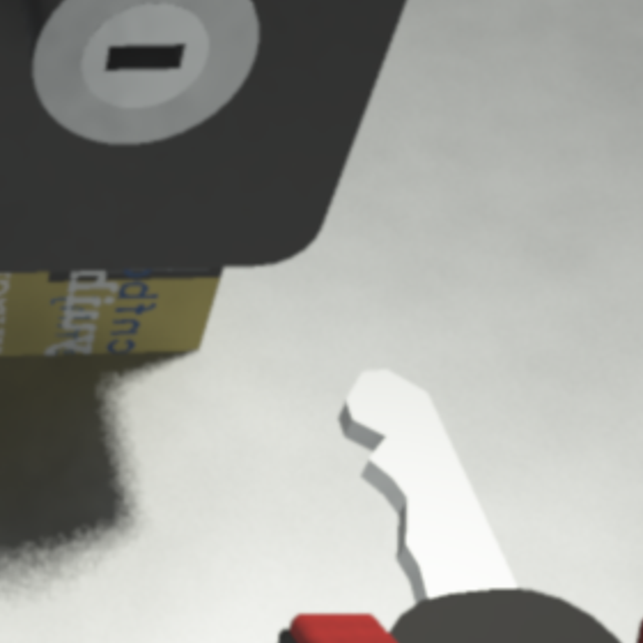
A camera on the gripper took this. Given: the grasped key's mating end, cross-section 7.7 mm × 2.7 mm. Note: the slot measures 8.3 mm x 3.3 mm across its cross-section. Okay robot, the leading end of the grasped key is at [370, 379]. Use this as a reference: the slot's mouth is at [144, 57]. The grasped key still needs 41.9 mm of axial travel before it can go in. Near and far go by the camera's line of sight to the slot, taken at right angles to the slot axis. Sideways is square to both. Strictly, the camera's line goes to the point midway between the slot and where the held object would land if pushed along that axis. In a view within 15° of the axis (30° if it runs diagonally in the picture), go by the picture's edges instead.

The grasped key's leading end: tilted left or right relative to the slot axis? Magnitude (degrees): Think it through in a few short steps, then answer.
Leading end at [370, 379]
20 mm back along its center line: [450, 565]
If it were straight, that would be at [432, 565]
The difference has a component of 17.8 px right
At about 12.85 px/mm, that's 17.8 / 12.85 = 1.4 mm
Its tail end leans asin(1.4 / 20) = 4° that way, so its leading end points left
Final answer: 4 degrees left

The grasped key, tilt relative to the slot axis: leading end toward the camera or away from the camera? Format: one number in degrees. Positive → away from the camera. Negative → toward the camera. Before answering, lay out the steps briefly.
If it were straight, the grasped key would be seen about 55° from end-on
It's seen about 57° from end-on
Its tail end leans 57 - 55 = 2° away from the camera, so its leading end points toward the camera
Final answer: -2

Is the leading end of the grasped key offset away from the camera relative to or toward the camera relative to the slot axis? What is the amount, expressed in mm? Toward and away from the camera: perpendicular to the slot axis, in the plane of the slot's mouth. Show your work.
Leading end at [370, 379], slot at [144, 57]
Gap along the axis ≈ 41.9 mm
Pushed straight in, it lands at [272, 88]
Its miss has a component of 72.2 px away from the camera
Scale that way ≈ 7.04 px/mm
Offset = 72.2 / 7.04 = 10.3 mm
Final answer: 10.3 mm away

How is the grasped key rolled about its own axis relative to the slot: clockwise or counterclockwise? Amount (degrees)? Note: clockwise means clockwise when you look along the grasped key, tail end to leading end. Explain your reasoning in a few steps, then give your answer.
Across its leading end, its midline runs from [358, 381] to [382, 378]
Matched to the slot, that would run from [358, 381] to [382, 378]
So it's rolled about 0°
Final answer: 0 degrees

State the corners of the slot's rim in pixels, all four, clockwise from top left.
[108, 45], [185, 43], [180, 68], [104, 70]

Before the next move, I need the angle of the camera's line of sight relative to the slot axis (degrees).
39

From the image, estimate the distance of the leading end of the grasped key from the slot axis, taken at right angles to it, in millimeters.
15.7
